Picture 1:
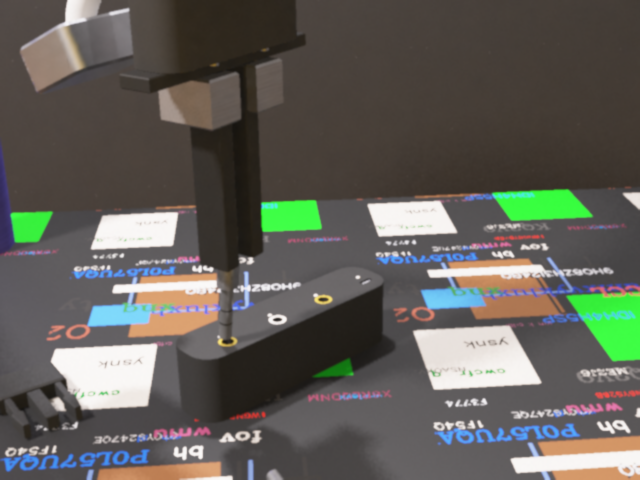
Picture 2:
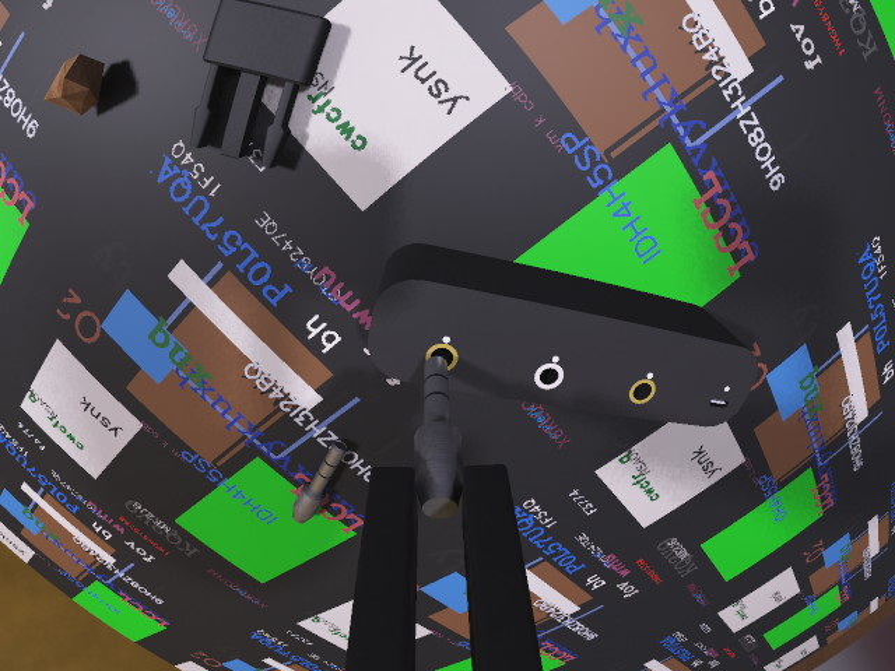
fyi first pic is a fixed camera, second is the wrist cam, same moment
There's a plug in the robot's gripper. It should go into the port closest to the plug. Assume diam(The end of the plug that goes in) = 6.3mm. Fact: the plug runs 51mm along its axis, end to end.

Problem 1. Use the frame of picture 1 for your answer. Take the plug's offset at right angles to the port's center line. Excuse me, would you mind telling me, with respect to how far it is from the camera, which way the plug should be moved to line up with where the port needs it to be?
Farther from the camera
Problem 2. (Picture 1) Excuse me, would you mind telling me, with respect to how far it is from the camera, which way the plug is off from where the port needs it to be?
Too near the camera
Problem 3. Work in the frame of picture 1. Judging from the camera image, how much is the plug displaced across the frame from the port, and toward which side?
1.0 mm toward the left
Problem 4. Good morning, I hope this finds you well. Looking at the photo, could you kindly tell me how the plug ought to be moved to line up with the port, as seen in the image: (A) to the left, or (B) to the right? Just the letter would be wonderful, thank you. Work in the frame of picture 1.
B
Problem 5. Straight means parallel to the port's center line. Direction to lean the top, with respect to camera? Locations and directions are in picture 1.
Away from the camera.
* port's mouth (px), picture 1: (227, 341)
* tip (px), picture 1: (225, 337)
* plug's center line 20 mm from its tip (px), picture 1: (226, 303)
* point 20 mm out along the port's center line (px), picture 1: (225, 305)
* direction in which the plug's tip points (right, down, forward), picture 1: [-0.08, 0.89, 0.45]
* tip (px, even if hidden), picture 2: (435, 363)
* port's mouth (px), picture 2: (441, 357)
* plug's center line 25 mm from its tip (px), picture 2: (437, 423)
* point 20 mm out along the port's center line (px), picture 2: (443, 396)
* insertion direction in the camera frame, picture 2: [-0.01, -0.42, 0.91]
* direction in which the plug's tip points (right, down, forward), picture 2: [-0.02, -0.51, 0.86]
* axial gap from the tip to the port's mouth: 3.0 mm
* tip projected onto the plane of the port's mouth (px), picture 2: (435, 358)
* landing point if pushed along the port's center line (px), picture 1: (225, 343)
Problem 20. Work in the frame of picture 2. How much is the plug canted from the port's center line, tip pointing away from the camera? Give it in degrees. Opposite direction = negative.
-6
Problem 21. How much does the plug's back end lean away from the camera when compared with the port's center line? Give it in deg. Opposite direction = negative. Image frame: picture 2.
6
